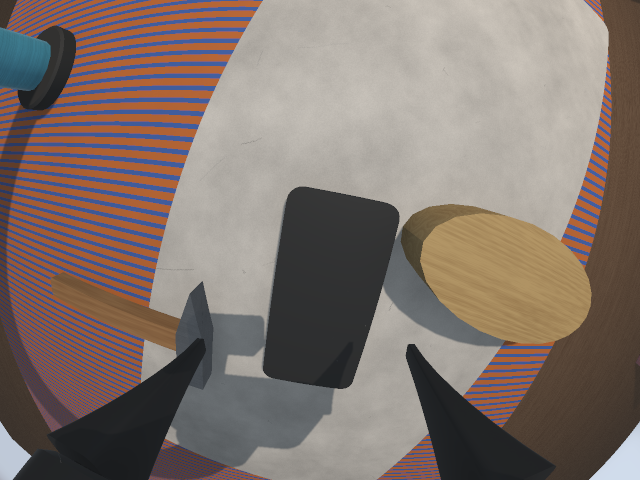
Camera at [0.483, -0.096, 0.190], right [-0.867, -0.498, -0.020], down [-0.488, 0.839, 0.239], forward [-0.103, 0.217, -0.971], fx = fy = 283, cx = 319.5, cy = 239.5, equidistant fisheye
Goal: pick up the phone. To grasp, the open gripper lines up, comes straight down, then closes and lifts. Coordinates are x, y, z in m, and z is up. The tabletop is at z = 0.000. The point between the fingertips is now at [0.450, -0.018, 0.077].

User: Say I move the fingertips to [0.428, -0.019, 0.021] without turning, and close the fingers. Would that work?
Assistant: No.

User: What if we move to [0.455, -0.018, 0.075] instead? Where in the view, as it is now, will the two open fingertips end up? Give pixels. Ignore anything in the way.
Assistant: [199, 338] and [398, 344]

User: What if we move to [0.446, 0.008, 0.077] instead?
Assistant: [199, 377] and [383, 386]
